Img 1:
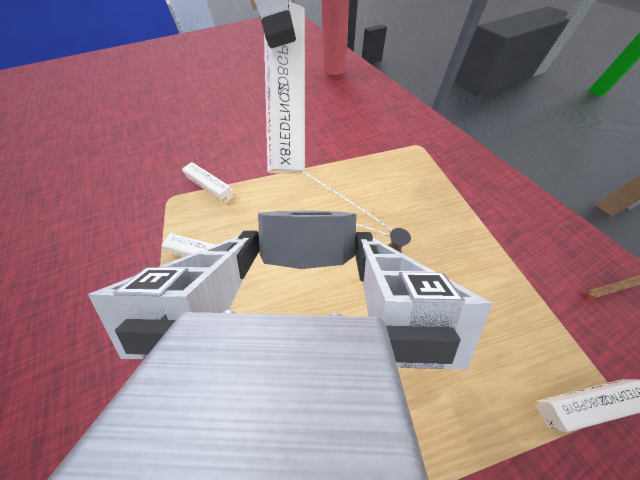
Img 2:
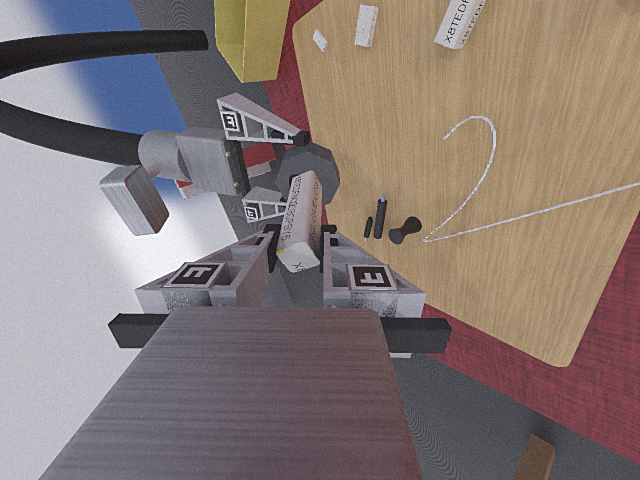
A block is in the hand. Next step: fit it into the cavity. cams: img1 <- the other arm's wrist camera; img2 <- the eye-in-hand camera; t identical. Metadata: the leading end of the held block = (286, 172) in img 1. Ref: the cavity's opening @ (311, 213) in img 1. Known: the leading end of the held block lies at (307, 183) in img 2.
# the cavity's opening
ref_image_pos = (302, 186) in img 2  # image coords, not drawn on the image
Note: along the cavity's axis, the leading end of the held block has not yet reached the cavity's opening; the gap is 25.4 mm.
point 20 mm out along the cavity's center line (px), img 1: (311, 180)
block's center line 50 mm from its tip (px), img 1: (284, 85)
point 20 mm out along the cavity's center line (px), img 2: (300, 197)
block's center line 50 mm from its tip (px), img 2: (303, 219)
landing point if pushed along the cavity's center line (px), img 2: (309, 170)
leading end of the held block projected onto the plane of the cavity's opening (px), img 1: (286, 212)

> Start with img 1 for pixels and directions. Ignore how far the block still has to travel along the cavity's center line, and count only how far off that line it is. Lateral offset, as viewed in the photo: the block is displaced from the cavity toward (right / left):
Left

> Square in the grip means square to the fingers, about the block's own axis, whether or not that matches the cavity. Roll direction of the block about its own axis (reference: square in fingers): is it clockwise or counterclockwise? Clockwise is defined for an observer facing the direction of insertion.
counterclockwise

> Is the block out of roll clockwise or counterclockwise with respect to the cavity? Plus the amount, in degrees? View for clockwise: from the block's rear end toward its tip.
counterclockwise, 25°

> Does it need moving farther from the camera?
No.

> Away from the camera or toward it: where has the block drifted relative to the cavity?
Away from it
